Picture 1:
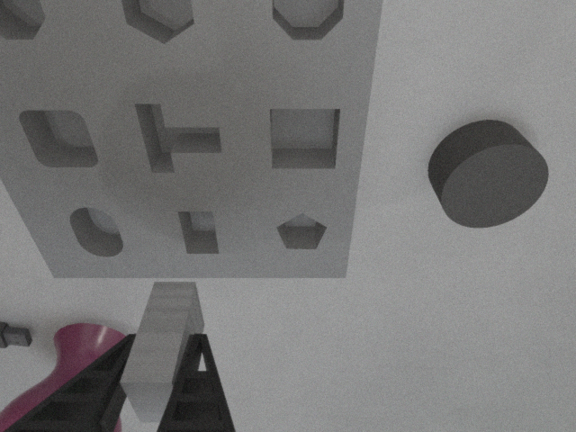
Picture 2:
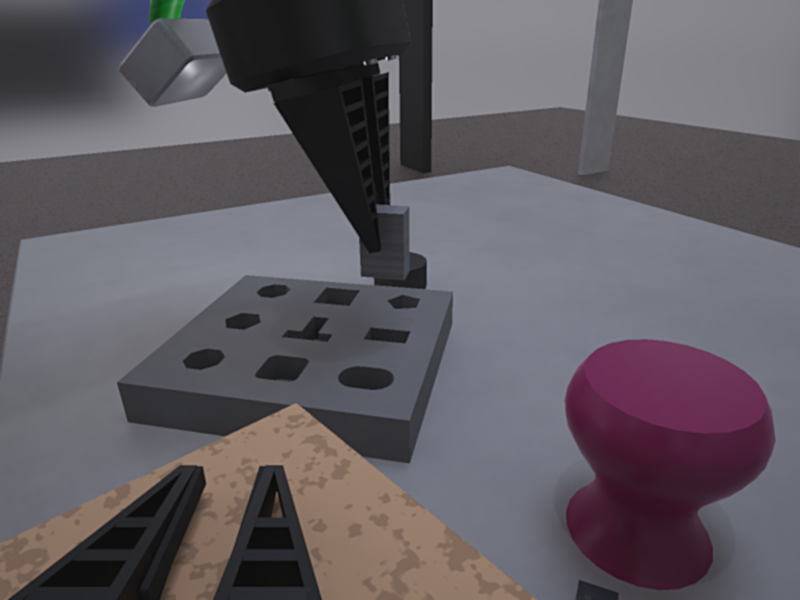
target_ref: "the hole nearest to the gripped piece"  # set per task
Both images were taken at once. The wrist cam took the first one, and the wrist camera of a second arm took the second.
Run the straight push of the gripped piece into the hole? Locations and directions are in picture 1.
Yes. It's lined up and straight, so push it straight in.
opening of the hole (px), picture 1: [199, 233]
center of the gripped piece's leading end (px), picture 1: [180, 304]
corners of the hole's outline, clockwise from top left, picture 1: [177, 211], [212, 211], [219, 253], [187, 253]
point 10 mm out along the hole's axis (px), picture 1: [194, 251]
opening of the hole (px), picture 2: [387, 335]
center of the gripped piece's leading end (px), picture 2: [385, 273]
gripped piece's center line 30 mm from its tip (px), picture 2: [383, 214]
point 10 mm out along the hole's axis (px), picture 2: [387, 318]
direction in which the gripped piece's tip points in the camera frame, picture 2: [0.01, 0.90, 0.43]
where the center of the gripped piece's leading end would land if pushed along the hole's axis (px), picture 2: [387, 335]
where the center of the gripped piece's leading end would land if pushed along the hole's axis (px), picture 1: [199, 233]
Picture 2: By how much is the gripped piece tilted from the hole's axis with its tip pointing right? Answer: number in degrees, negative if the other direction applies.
-0.1
